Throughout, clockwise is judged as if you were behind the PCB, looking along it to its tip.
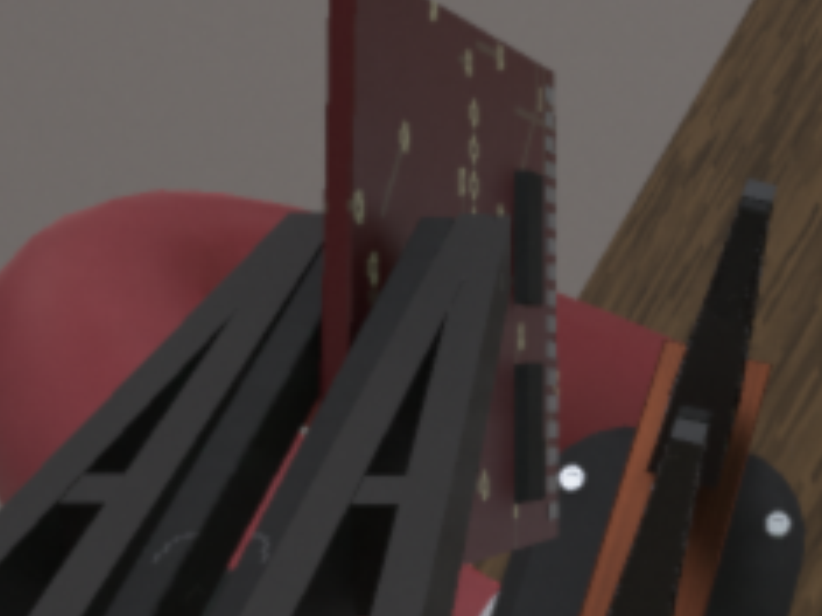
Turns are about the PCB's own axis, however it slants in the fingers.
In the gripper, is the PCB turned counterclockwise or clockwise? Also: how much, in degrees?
counterclockwise, 6 degrees

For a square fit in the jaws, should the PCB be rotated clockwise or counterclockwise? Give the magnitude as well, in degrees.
clockwise, 6 degrees

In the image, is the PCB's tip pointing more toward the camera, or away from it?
away
